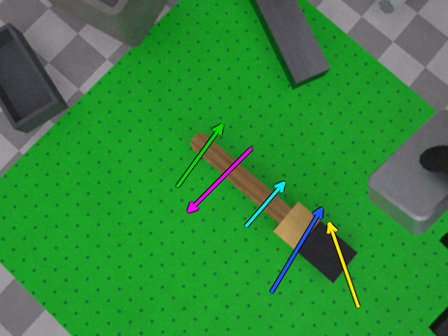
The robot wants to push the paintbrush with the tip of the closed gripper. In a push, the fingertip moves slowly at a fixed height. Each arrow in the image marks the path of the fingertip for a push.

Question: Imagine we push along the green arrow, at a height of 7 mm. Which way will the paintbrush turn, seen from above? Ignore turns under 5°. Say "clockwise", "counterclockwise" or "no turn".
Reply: clockwise
